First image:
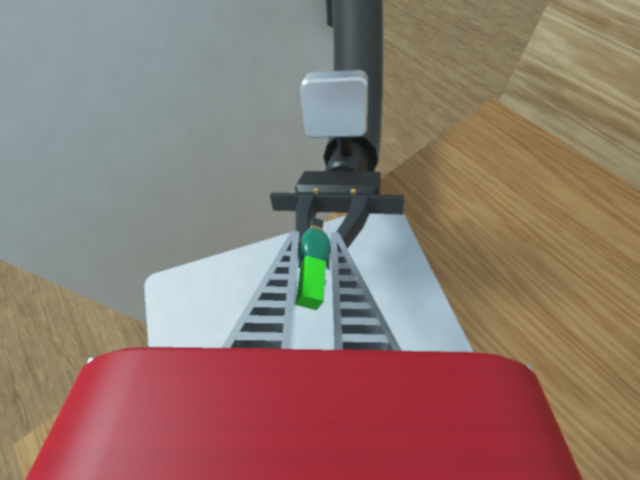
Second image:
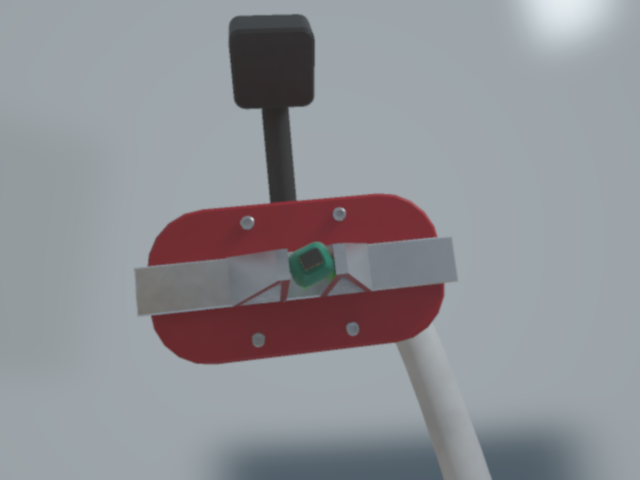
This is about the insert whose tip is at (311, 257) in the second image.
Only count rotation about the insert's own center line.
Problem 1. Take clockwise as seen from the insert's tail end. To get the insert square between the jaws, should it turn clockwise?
No
